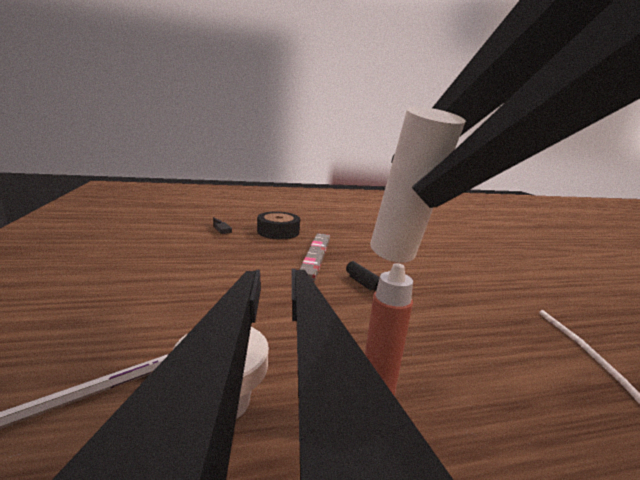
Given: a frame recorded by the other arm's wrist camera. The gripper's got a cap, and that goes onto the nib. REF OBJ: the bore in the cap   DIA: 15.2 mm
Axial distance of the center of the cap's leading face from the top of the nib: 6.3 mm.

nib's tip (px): [398, 265]
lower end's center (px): [392, 248]
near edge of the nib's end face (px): [398, 267]
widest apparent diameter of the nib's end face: 11 px
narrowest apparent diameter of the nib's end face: 4 px
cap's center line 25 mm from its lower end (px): [411, 191]
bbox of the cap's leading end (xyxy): [370, 236, 415, 263]
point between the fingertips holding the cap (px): [408, 183]
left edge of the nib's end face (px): [393, 264]
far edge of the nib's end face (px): [399, 263]
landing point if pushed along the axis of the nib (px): [390, 263]
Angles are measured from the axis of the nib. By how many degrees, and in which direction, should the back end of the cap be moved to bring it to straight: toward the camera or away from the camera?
12.1°, away from the camera
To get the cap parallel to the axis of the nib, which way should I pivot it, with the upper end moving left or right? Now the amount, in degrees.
7.1° left
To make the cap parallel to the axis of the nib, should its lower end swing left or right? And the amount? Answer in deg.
7.1° right
